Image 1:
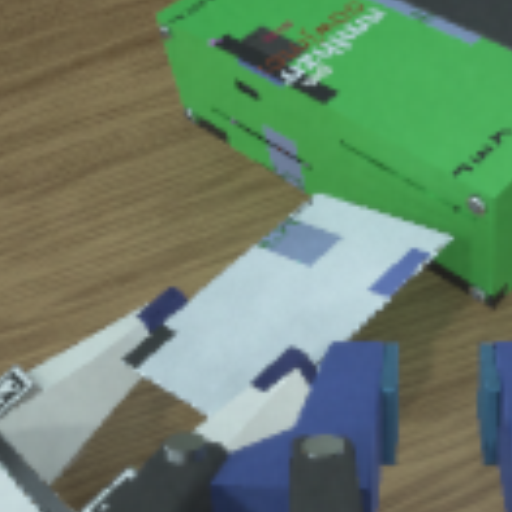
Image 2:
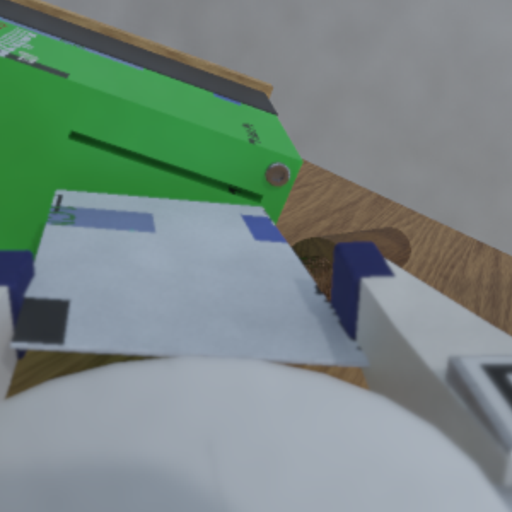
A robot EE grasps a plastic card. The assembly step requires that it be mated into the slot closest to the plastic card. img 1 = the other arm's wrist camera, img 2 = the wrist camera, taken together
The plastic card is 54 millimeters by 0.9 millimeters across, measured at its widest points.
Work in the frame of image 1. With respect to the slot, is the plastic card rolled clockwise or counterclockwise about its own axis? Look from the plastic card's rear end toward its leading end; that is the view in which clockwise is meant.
counterclockwise
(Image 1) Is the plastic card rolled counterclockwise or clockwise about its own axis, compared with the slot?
counterclockwise
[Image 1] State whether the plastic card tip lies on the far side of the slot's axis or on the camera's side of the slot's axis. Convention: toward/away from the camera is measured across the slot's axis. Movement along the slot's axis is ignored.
far side
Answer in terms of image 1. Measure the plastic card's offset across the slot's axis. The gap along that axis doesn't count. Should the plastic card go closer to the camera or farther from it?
Closer
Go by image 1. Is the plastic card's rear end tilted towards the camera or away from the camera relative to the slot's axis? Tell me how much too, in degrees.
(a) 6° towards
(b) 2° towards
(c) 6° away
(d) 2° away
a
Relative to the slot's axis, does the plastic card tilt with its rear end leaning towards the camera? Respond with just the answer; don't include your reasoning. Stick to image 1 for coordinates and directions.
yes
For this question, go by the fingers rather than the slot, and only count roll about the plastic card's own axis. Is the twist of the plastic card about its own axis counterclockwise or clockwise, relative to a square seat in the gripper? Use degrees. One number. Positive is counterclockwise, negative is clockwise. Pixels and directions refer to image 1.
-8
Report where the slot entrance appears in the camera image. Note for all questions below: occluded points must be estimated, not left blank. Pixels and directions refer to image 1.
(404, 179)
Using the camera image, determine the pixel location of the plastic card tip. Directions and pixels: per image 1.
(381, 214)
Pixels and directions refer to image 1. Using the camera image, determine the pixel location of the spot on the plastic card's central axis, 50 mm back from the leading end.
(269, 314)
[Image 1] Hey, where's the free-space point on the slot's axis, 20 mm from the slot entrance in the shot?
(360, 217)
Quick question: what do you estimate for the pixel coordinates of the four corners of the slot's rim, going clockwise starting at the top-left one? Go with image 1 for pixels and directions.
(339, 139), (476, 217), (476, 223), (340, 144)
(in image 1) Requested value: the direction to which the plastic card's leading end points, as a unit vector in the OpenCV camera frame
[0.60, -0.59, 0.54]
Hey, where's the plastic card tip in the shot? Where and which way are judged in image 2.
(161, 200)
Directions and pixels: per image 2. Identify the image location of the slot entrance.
(167, 167)
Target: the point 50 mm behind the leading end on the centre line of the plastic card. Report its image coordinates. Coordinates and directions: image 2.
(176, 268)
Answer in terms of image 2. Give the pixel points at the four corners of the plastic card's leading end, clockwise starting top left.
(61, 190), (257, 206), (256, 209), (61, 193)
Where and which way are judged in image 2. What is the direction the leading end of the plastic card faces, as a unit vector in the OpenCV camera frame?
[-0.10, -0.34, 0.93]
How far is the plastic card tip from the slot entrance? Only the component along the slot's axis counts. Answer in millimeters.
12 mm
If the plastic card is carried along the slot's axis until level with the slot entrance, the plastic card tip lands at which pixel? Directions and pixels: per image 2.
(161, 186)
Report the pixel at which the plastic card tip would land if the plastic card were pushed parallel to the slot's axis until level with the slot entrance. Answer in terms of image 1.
(406, 191)
